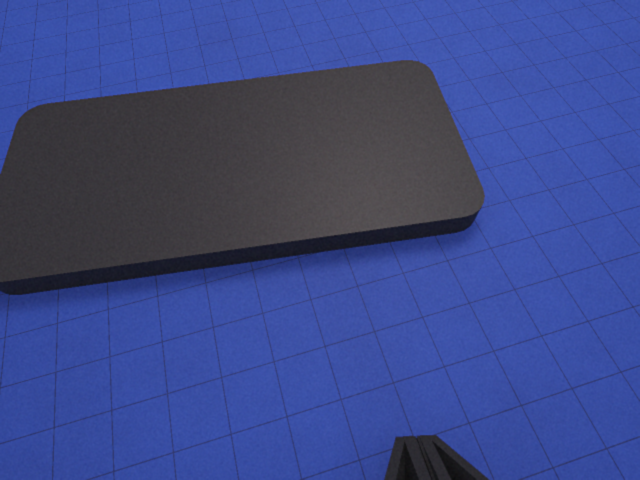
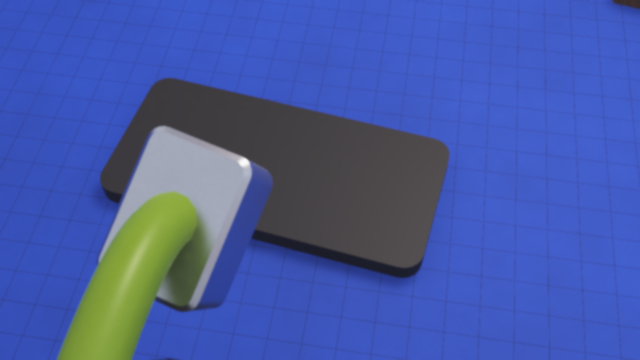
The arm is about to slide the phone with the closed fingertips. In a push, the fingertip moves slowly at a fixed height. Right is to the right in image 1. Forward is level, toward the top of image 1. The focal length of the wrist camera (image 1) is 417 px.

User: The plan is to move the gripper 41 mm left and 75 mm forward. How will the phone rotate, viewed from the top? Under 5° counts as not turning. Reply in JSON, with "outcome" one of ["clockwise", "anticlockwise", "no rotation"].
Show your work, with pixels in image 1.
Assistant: The push goes from [416, 458] to [257, 191].
In image 1, it goes mostly up.
The center of mass is at [235, 162].
The push's line passes through the center of mass.
Pushing up, through the center of mass, slides it with almost no turn.
Answer: {"outcome": "no rotation"}

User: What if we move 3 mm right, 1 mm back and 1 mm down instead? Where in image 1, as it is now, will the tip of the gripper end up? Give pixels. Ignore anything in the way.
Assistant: [430, 461]

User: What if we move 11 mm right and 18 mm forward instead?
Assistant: [451, 374]

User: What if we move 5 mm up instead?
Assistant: [419, 456]

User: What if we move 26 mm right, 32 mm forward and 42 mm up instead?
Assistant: [582, 239]
